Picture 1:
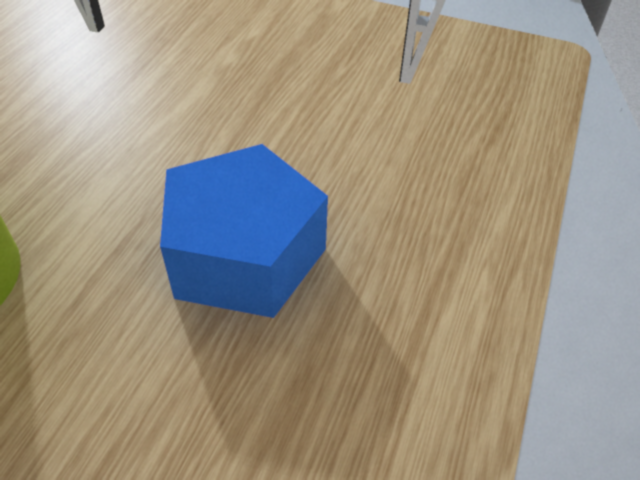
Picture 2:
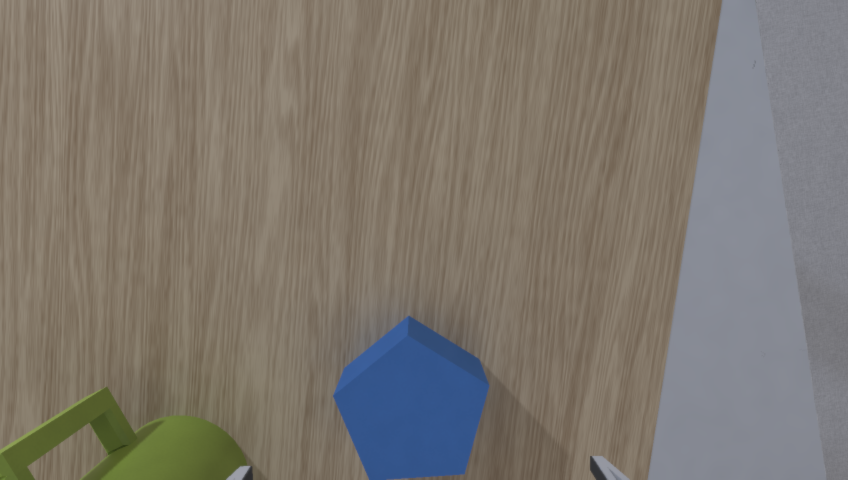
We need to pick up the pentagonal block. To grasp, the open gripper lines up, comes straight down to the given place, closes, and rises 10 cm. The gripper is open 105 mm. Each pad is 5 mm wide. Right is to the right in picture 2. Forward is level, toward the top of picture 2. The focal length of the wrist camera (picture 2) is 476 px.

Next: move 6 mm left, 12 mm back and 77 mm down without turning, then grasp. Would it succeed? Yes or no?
Yes

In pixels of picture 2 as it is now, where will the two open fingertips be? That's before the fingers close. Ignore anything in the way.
(296, 401) and (518, 395)

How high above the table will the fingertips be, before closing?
16 mm
